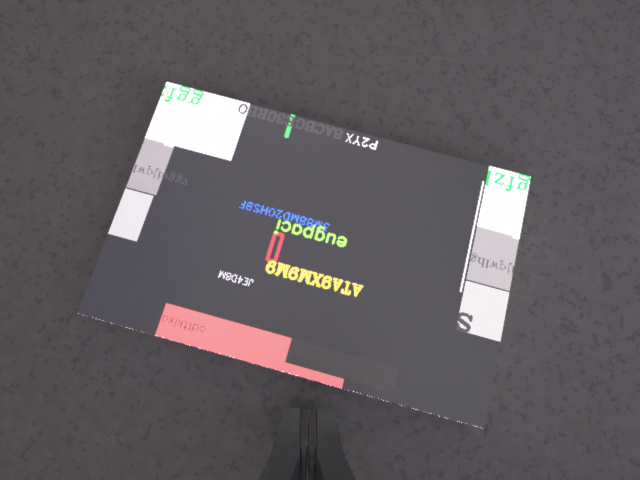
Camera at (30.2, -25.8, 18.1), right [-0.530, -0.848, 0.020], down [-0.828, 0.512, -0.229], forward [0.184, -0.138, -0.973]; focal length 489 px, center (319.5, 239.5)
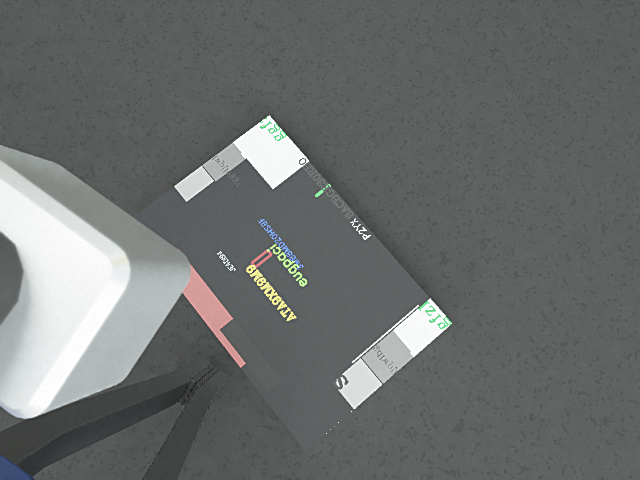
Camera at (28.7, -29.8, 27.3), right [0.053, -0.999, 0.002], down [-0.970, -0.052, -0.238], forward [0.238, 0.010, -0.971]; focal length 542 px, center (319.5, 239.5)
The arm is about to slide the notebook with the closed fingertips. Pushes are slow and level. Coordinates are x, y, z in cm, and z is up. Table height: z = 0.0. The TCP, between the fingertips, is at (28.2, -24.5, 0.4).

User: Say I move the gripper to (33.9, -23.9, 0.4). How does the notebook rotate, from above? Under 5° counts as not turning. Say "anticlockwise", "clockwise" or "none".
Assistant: clockwise

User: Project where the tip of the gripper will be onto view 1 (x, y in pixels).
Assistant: (212, 293)

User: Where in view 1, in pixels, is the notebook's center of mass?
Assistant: (313, 245)

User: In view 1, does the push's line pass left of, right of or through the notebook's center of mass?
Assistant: Left of it
